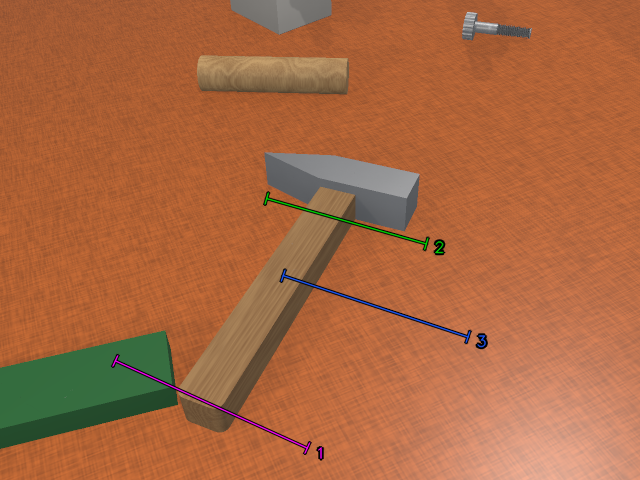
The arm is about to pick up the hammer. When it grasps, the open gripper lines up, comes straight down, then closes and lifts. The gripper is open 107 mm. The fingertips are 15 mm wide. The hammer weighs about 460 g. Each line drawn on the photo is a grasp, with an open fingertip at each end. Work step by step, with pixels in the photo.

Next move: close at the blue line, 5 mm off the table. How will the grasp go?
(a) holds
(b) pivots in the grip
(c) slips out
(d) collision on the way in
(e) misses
Open fingertips: [283, 275] and [467, 336]
Way in: a finger hits the hammer at [287, 250].
Answer: d
